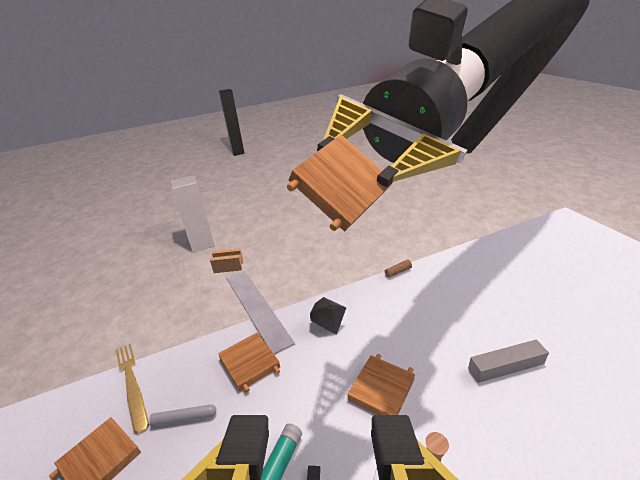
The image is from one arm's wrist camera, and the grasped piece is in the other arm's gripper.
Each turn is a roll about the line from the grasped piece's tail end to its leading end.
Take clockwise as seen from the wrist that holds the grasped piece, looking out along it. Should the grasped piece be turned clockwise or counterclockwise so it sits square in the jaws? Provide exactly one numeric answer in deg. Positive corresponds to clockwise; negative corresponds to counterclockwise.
18

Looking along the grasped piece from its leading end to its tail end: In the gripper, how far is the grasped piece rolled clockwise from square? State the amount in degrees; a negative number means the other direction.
18

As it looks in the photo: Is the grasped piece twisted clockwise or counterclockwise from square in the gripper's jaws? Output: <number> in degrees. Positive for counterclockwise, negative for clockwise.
-18
